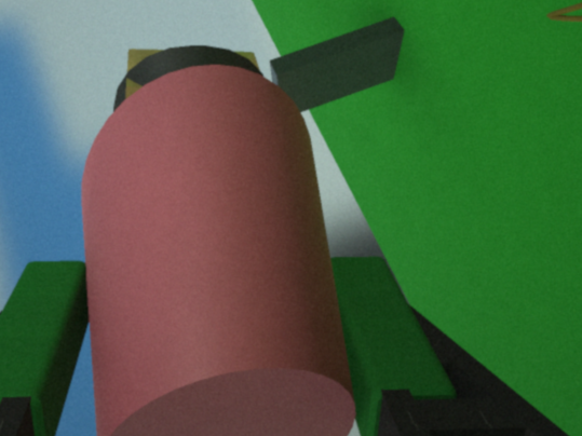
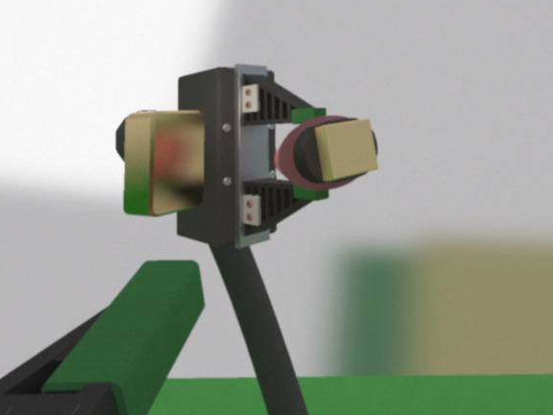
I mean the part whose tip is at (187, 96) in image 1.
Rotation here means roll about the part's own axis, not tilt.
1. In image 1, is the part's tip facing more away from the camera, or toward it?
away
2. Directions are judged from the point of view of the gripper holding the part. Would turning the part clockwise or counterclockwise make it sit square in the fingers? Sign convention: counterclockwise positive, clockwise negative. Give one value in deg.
6
